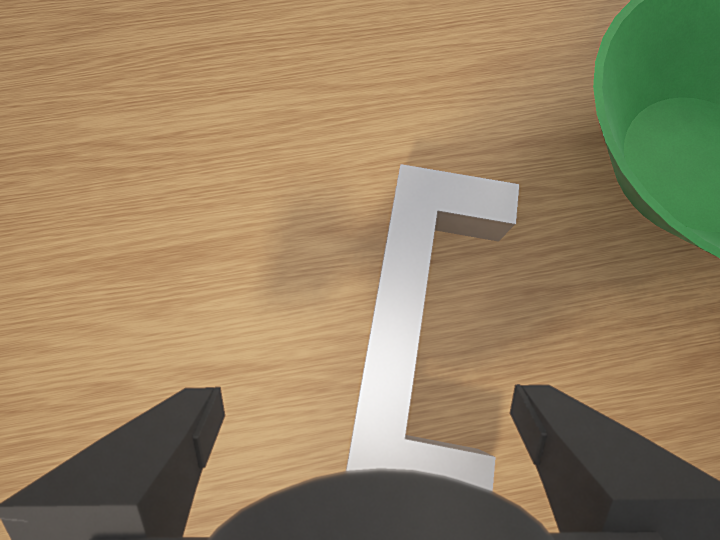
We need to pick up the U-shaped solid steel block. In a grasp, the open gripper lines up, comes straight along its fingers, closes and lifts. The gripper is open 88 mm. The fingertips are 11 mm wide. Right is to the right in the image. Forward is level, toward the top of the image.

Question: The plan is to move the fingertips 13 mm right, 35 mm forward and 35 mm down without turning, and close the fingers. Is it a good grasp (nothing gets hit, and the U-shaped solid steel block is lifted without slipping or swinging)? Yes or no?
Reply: Yes

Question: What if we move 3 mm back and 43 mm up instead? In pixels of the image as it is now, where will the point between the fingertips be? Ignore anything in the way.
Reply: (374, 419)

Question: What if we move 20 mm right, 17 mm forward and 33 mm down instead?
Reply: (415, 352)

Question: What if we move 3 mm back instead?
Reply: (368, 409)

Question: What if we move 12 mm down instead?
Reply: (368, 398)

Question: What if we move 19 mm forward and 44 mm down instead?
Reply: (364, 349)

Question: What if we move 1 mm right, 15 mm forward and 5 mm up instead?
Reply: (371, 346)
